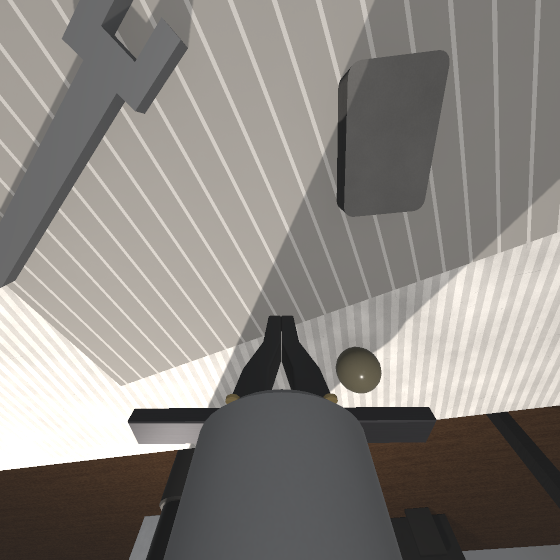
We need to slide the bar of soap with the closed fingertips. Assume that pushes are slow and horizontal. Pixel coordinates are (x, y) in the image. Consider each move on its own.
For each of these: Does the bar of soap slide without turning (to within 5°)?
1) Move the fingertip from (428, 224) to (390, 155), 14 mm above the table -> Yes
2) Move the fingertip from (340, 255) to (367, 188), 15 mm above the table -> Yes
